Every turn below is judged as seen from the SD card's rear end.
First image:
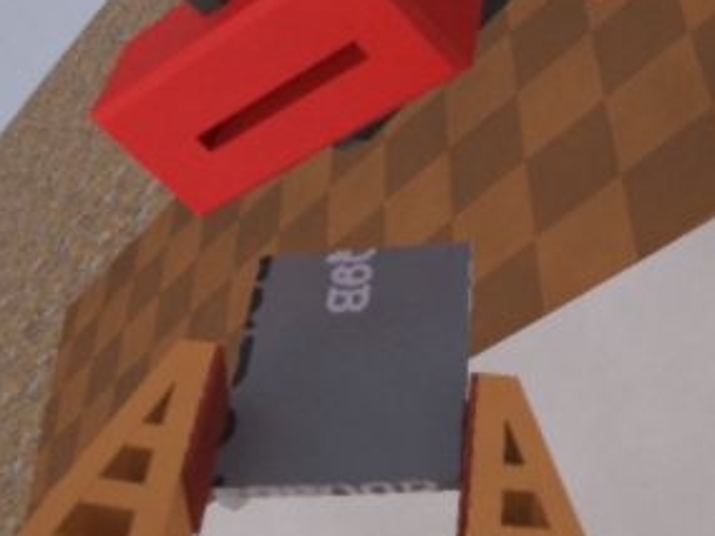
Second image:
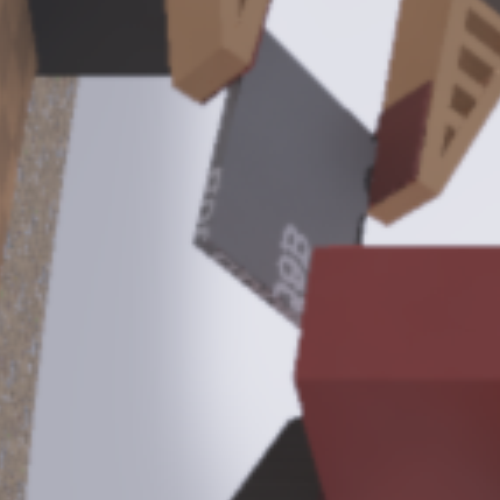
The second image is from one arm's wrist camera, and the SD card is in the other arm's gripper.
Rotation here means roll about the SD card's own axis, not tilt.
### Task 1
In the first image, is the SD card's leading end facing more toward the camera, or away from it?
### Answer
away
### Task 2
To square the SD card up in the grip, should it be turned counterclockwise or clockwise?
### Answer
clockwise
